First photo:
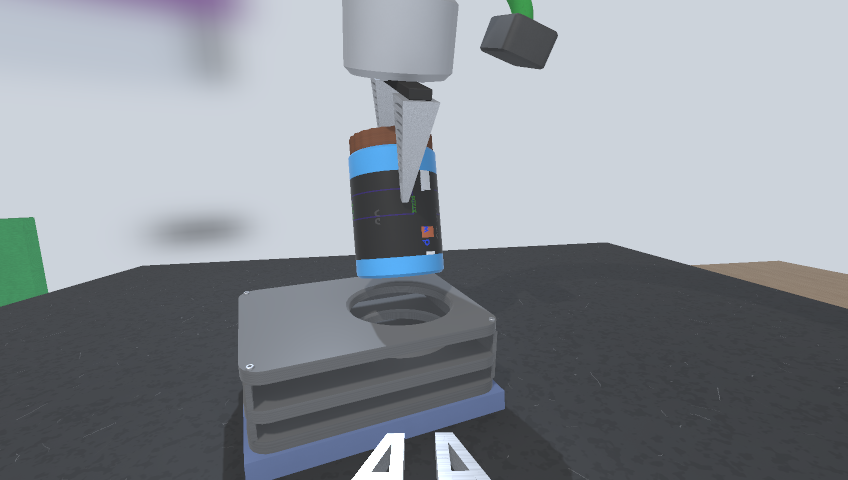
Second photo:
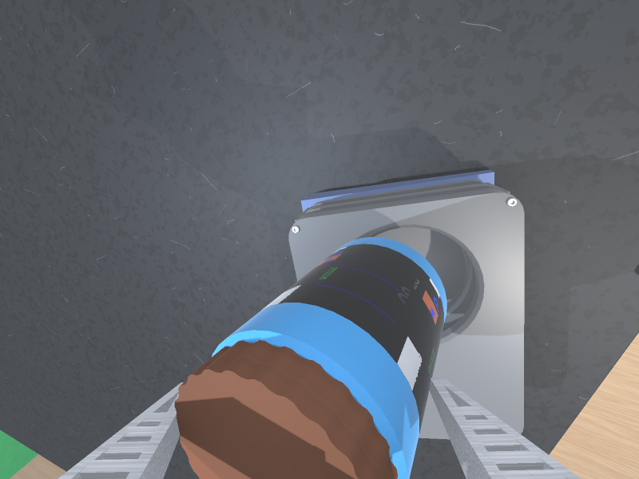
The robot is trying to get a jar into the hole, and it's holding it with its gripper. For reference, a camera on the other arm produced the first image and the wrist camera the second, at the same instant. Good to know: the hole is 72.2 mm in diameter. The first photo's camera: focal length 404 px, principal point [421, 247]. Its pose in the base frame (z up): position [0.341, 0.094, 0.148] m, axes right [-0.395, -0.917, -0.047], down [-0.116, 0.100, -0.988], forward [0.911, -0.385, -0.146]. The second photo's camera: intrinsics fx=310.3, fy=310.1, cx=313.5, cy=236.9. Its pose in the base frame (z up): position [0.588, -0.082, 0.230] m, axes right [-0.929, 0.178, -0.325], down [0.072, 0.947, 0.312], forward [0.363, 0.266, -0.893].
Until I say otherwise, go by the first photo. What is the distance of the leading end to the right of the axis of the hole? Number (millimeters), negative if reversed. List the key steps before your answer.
Leading end at [400, 274], hole at [400, 301]
Gap along the axis ≈ 14.6 mm
Pushed straight in, it lands at [401, 292]
Its miss has a component of 0.8 px right
Scale that way ≈ 1.37 px/mm
Offset = 0.8 / 1.37 = 0.6 mm
Final answer: 0.6

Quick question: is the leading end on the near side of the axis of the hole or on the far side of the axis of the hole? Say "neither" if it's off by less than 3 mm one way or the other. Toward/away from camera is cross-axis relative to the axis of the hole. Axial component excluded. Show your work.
The first photo: leading end at [400, 274], hole at [400, 301]
The second photo: leading end at [380, 295], hole at [408, 290]
Let g be the gap along the axis, d the offset away from the first photo's camera, and s the offset to the right in the first photo
s ≈ 0.6 mm
In the first photo it looks 19.7 mm out along the axis: 0.92 g + 0.39 d = 19.7
In the second photo it looks -14.4 mm across the axis (right is positive): -0.91 d + 0.41 s = -14.4
Solving: g = 14.6 mm, d = 16.1 mm
Final answer: Far side

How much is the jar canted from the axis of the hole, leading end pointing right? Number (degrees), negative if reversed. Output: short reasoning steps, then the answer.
Leading end at [400, 274]
50 mm back along its center line: [395, 206]
If it were straight, that would be at [400, 207]
The difference has a component of 4.6 px left
At about 1.39 px/mm, that's 4.6 / 1.39 = 3.3 mm
Its tail end leans asin(3.3 / 50) = 4° that way, so its leading end points right
Final answer: 4

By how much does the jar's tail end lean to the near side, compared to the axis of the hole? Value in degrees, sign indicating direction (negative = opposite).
-16

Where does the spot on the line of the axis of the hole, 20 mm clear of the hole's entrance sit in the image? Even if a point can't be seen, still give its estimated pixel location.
[400, 274]

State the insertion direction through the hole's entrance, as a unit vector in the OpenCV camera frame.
[-0.01, 0.96, 0.26]

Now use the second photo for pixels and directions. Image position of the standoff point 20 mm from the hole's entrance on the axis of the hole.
[412, 309]

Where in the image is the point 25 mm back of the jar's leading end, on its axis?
[364, 319]

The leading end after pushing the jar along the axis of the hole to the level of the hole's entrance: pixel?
[380, 282]
